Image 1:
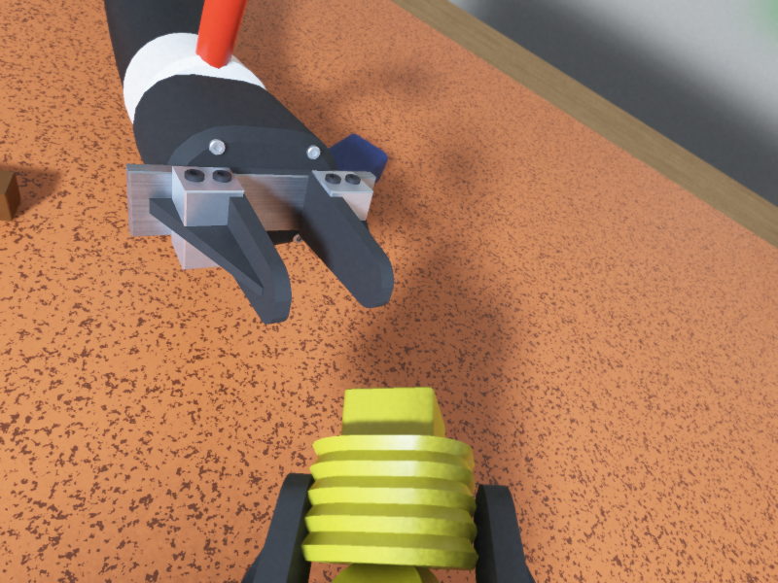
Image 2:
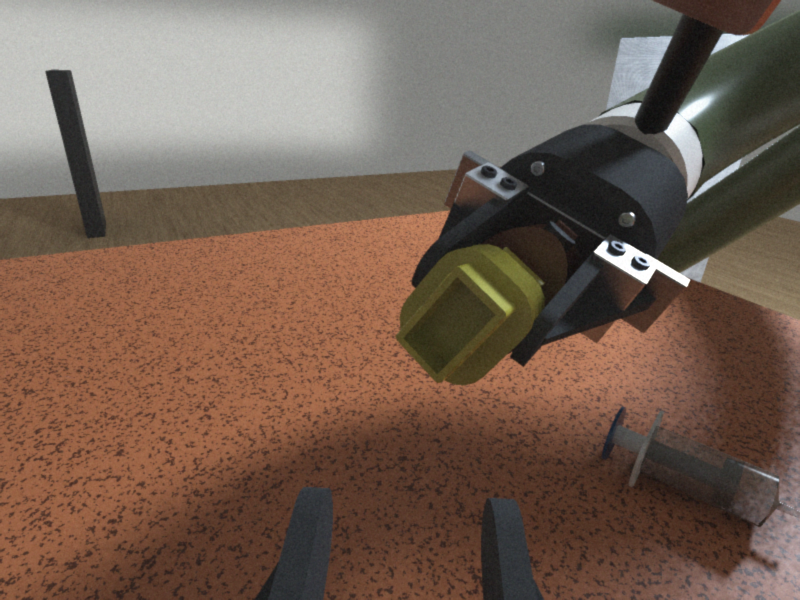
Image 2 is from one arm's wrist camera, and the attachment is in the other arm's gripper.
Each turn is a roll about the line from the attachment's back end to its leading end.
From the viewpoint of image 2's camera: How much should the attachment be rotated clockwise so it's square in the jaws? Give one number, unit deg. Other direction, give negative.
-10
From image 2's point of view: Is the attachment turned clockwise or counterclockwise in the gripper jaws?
Clockwise
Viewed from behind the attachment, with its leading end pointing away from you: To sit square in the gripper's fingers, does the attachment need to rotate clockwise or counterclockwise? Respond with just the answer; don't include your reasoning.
Clockwise
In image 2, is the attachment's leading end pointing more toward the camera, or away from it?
Toward
